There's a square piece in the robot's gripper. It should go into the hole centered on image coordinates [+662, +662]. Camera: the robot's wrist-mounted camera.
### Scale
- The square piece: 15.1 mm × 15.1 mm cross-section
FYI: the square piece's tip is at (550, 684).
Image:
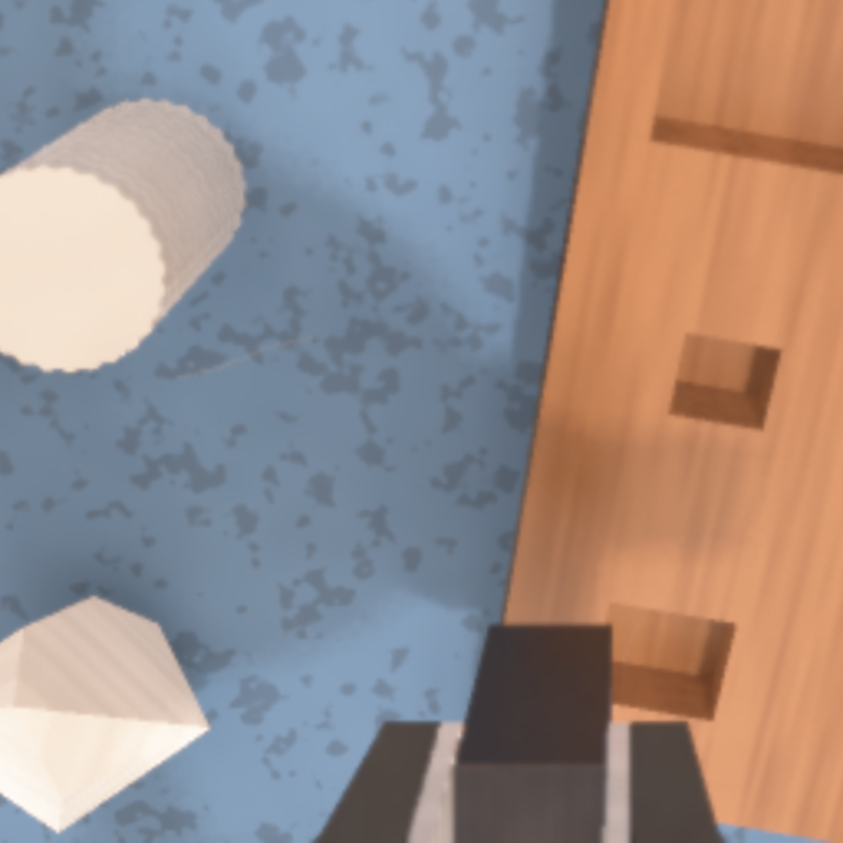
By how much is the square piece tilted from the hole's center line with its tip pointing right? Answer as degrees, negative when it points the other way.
-1
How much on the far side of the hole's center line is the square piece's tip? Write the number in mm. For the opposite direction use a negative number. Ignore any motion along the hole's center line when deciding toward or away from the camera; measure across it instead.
-8.3
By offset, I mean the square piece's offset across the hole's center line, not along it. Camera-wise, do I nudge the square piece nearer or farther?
farther
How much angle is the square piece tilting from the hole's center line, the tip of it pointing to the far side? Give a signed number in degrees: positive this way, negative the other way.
20
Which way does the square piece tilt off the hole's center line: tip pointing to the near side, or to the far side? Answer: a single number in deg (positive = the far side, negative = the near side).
20
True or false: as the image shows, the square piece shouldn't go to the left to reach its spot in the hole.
True
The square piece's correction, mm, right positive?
13.9 mm
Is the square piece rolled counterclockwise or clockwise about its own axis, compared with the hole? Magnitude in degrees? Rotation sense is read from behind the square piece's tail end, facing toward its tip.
Counterclockwise, 10°
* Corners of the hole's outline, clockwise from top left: (609, 601), (737, 623), (713, 721), (589, 700)
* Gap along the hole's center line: 14.0 mm
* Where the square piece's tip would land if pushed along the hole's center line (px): (561, 602)
